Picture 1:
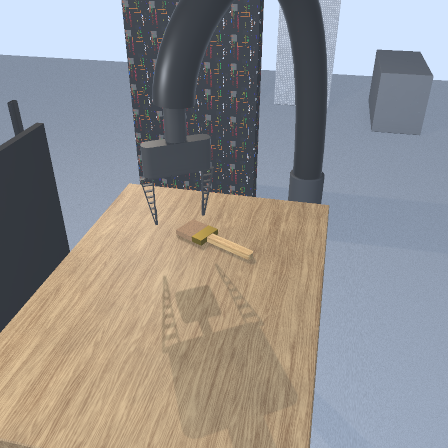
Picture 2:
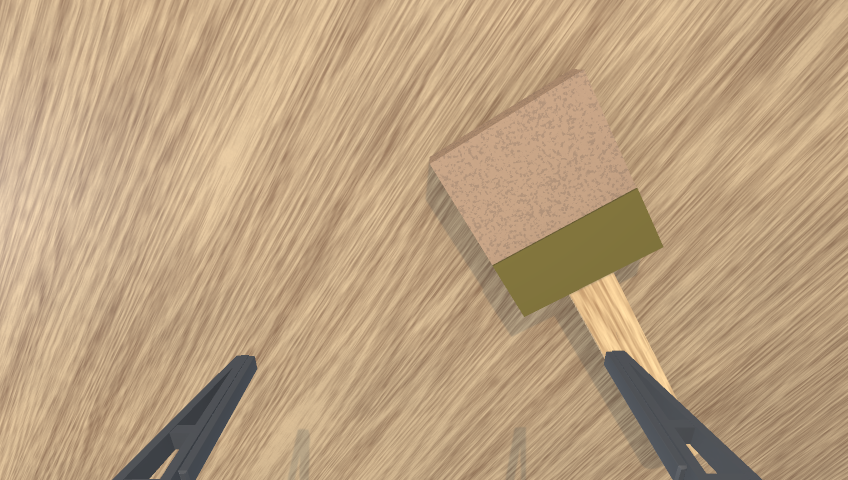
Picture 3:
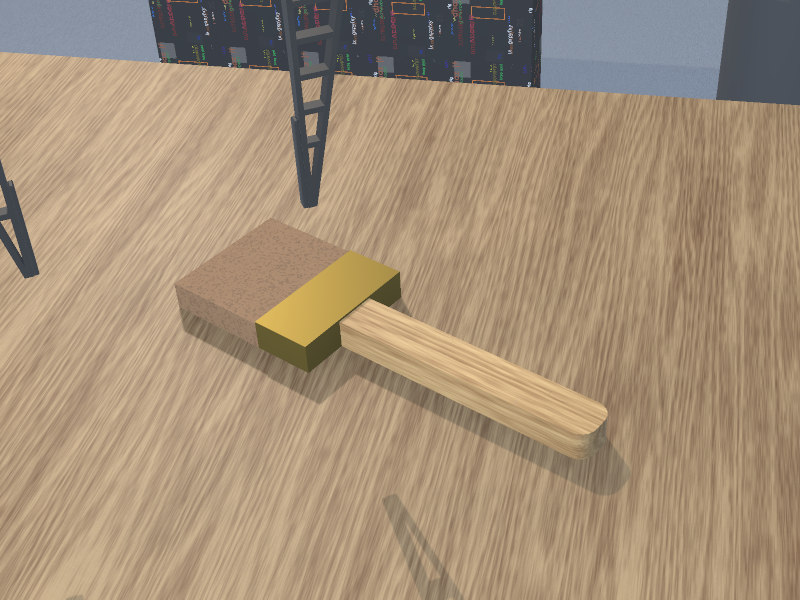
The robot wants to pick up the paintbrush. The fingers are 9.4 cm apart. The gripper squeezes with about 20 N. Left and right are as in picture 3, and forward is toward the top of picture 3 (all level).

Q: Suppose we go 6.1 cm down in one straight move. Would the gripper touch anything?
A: Yes
